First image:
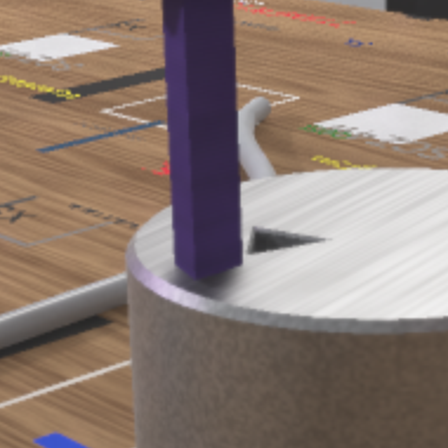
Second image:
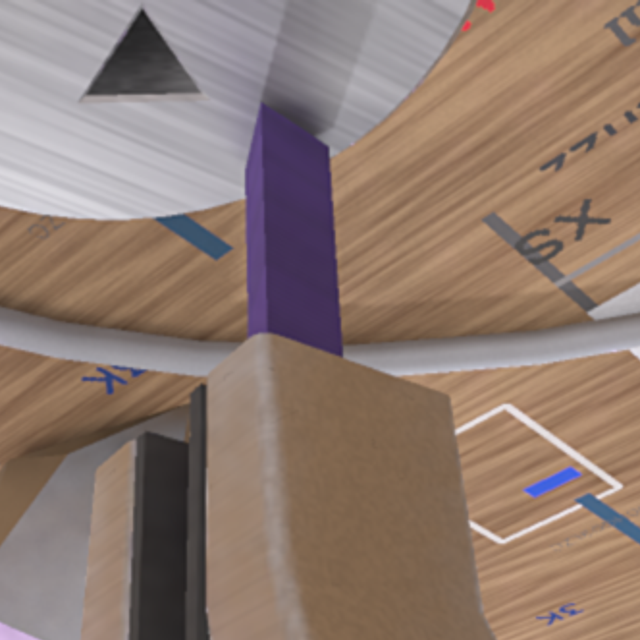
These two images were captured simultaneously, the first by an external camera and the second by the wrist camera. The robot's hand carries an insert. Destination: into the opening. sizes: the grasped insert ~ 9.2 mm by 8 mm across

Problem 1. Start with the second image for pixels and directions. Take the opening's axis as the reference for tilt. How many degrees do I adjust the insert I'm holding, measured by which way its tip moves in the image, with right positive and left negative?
-4.3°
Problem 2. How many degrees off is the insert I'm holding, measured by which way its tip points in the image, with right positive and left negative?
4.3°
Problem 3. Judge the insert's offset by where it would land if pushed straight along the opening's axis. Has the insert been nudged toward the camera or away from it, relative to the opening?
Away from it
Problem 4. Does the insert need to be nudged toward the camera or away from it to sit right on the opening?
Toward it
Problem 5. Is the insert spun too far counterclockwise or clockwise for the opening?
Counterclockwise
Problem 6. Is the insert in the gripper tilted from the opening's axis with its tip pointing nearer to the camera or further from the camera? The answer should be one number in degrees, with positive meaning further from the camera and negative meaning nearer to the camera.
-0.2
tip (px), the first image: (204, 269)
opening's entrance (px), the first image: (276, 240)
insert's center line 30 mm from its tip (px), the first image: (194, 37)
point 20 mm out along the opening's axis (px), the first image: (273, 96)
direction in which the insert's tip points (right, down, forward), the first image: [0.05, 0.96, 0.28]
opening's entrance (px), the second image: (143, 70)
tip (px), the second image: (278, 140)
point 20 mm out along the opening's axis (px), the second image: (154, 226)
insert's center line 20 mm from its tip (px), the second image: (284, 292)
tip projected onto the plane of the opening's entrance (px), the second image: (277, 137)
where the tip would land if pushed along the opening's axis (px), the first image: (204, 272)
